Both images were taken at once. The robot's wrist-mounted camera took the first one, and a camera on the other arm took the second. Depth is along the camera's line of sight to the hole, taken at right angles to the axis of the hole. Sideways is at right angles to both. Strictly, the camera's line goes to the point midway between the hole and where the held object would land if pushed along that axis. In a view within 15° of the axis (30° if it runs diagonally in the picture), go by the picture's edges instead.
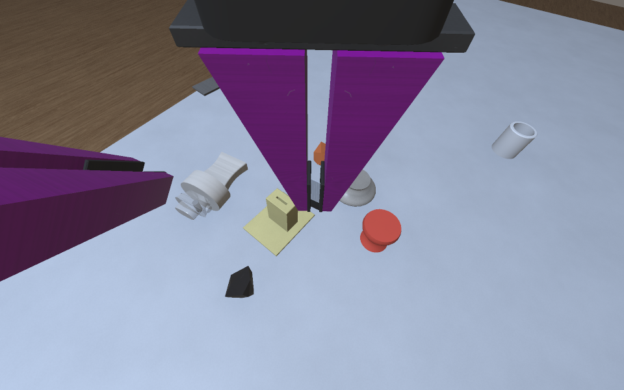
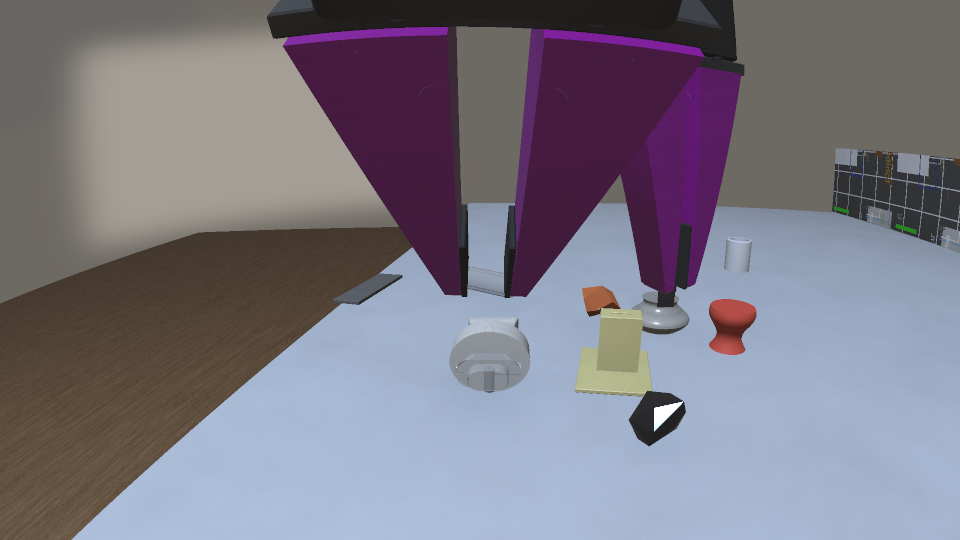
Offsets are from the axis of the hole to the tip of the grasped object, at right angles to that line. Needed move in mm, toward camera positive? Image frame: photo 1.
-6.4 mm

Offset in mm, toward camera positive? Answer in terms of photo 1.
6.4 mm

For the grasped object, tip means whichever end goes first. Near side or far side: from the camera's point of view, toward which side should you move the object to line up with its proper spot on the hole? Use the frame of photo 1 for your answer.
Far side

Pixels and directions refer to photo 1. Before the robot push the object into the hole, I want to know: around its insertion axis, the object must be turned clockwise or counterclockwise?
Clockwise

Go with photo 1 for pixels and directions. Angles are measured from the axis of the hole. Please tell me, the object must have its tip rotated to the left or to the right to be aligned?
To the left.

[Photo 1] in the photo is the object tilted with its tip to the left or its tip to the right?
right

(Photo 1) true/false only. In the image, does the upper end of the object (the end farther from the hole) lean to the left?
true

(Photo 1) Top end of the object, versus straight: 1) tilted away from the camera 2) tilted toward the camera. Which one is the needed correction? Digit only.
1

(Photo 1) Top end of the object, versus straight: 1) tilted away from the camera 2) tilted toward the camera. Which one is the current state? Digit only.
2

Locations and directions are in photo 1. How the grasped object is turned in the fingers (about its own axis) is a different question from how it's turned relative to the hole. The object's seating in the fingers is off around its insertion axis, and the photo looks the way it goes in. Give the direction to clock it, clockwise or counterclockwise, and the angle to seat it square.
counterclockwise, 27°

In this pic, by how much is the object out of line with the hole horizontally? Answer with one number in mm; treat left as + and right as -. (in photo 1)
-24.3 mm
